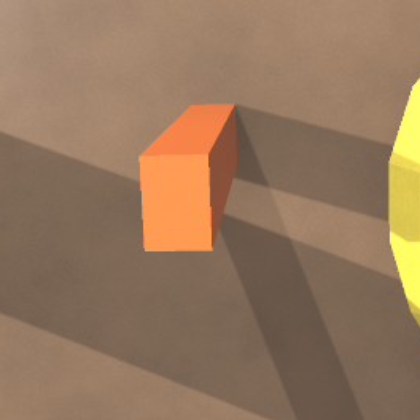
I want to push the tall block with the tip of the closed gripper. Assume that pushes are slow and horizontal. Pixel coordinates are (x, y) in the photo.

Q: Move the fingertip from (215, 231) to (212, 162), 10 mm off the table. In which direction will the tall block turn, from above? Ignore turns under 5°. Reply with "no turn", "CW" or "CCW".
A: no turn
